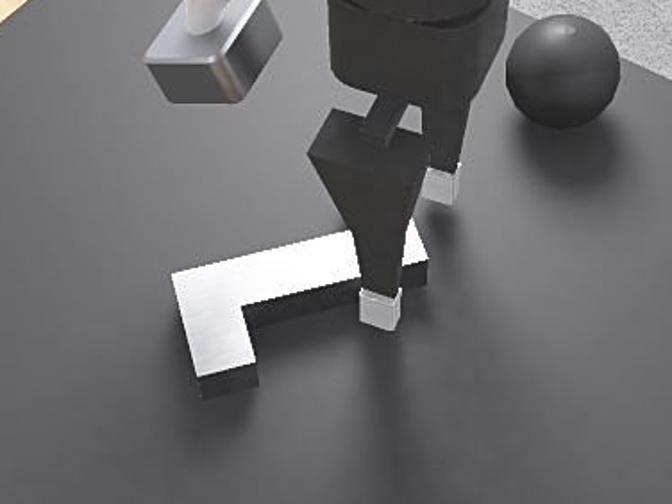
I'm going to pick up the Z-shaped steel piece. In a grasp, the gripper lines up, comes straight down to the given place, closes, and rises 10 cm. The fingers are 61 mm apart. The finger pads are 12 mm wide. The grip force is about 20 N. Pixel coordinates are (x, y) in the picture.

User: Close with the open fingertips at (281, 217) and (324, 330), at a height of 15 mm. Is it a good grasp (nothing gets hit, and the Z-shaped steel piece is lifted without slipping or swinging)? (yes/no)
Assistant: yes
